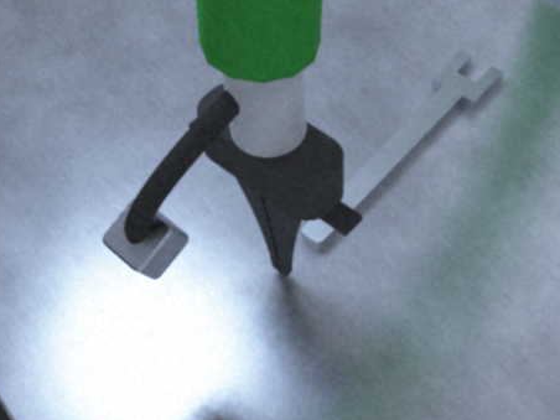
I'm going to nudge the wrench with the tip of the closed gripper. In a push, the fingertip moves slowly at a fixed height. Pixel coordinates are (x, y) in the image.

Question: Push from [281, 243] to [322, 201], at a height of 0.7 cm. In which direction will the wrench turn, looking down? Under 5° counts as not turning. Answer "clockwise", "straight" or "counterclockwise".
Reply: straight
